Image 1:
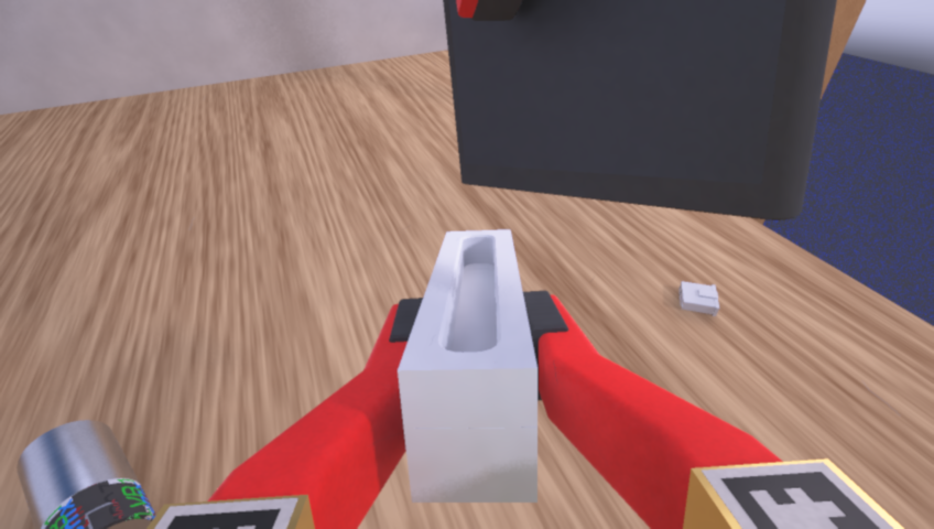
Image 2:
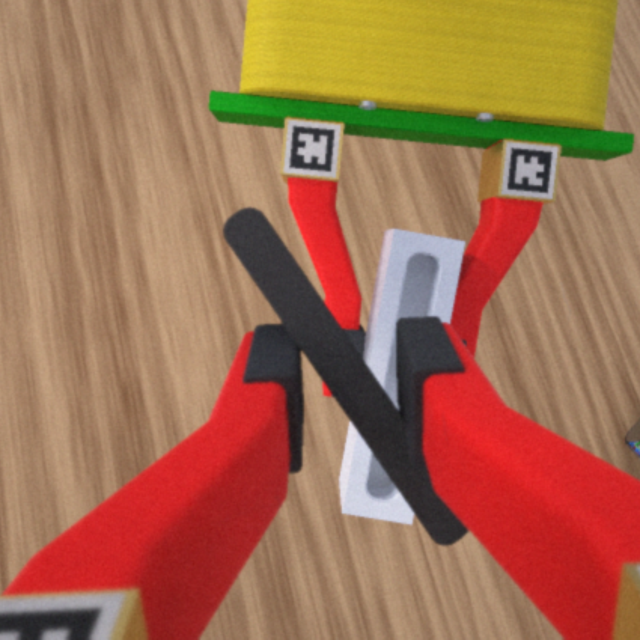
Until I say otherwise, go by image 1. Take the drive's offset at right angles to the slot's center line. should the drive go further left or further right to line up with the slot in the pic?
further left

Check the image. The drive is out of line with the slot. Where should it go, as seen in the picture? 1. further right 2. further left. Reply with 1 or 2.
2

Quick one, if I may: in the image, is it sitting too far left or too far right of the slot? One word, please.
right

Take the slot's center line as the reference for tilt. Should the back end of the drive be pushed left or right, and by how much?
Right, 2°

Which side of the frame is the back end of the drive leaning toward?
Left

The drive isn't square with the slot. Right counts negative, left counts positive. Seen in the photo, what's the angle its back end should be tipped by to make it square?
-2°

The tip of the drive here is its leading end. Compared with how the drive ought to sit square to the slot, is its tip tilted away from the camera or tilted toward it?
Away from the camera

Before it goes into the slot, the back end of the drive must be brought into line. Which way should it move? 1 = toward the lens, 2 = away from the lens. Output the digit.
2

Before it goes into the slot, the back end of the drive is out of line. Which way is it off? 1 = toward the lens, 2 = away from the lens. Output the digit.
1

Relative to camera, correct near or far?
Far
